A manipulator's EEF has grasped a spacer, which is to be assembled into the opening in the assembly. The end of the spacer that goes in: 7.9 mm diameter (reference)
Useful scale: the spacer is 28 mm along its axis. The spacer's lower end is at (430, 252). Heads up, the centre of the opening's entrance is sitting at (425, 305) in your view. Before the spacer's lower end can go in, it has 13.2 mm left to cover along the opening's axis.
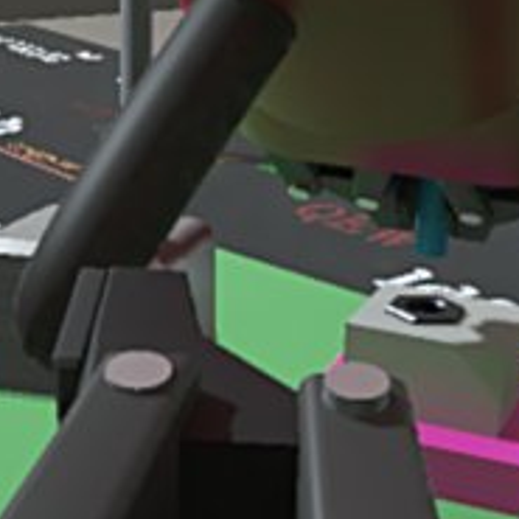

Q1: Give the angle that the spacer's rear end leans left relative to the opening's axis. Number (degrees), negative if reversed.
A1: 0
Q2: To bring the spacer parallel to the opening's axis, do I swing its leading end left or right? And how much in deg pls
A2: 0 deg
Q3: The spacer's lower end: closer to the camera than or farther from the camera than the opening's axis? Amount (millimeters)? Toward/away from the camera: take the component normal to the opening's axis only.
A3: 0.6 mm closer
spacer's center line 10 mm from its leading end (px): (435, 210)
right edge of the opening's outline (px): (445, 307)
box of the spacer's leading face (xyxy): [413, 247, 447, 258]
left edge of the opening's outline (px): (406, 303)
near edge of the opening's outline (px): (425, 312)
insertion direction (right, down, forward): [-0.06, 0.89, 0.46]
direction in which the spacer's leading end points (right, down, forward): [-0.07, 0.89, 0.46]
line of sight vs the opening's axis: 70 deg
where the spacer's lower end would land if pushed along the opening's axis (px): (424, 306)
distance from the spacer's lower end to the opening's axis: 0.6 mm
